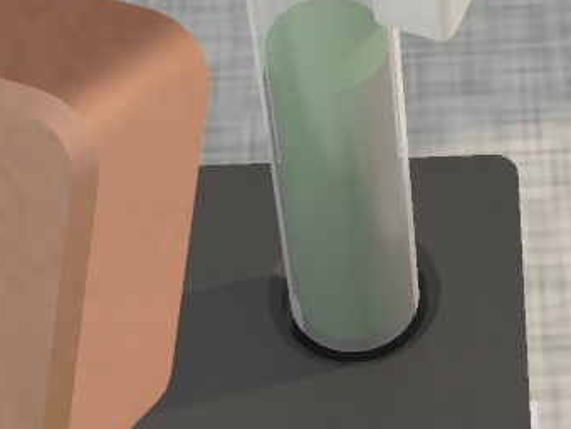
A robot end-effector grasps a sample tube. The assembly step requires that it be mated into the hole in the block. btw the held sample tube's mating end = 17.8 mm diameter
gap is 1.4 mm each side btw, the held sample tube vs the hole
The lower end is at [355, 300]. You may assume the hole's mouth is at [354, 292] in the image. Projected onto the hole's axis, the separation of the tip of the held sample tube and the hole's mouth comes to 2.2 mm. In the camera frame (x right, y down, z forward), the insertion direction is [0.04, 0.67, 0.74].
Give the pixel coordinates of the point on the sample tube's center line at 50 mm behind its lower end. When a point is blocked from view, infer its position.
[330, 75]
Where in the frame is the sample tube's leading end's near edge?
[360, 349]
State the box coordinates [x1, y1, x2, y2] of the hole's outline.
[281, 231, 427, 355]
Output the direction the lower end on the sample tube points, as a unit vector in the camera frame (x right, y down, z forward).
[0.04, 0.67, 0.74]
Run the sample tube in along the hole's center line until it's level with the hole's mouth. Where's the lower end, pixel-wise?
[356, 309]
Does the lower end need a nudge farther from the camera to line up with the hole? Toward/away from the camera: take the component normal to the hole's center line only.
Yes
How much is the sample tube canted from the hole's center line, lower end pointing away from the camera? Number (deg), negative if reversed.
0.0
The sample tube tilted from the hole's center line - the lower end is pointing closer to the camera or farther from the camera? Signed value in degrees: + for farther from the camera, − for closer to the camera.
0.0
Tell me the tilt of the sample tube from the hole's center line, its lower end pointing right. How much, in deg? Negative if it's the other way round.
0.0
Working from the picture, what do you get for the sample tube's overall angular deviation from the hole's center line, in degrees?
0.0 degrees
